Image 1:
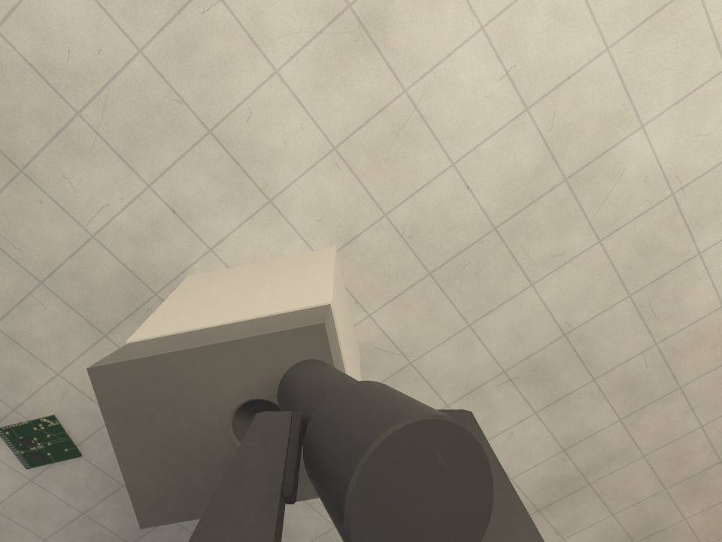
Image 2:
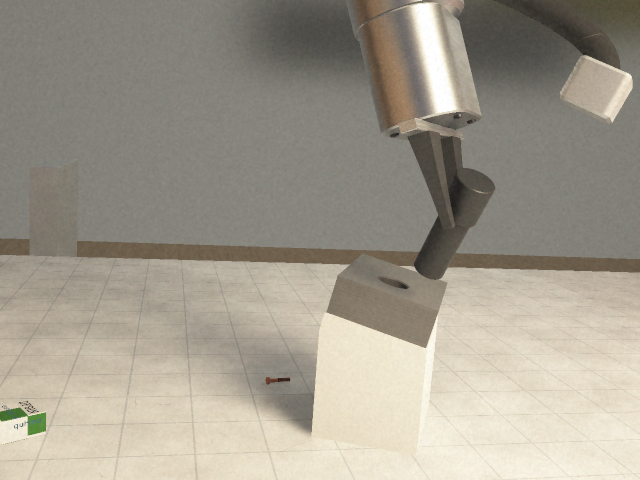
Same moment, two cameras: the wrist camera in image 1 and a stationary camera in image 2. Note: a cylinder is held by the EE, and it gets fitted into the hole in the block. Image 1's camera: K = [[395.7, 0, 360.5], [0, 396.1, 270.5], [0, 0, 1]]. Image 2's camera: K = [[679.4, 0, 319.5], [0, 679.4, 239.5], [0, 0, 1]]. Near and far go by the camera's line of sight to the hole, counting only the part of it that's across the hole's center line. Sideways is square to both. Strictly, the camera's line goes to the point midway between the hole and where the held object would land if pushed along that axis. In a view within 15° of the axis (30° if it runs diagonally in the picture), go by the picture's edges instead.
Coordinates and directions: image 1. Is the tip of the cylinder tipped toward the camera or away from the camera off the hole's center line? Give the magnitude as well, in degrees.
away, 20 degrees
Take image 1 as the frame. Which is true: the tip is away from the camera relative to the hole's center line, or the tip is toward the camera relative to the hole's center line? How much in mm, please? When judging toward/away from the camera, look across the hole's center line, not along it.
toward, 30 mm
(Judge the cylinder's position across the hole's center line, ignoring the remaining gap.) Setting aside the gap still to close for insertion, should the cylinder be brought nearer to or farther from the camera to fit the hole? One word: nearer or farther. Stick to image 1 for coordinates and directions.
farther
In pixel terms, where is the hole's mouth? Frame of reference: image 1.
(259, 427)
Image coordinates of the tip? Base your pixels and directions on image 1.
(310, 392)
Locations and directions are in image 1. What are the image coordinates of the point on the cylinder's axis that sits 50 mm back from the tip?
(378, 457)
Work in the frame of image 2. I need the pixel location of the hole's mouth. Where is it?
(393, 282)
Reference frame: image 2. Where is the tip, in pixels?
(428, 268)
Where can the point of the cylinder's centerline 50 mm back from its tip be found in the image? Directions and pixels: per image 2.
(463, 203)
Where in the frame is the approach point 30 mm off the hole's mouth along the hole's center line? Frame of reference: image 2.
(407, 238)
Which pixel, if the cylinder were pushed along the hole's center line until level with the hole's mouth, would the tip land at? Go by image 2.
(417, 301)
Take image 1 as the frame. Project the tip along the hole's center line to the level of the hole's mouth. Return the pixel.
(318, 363)
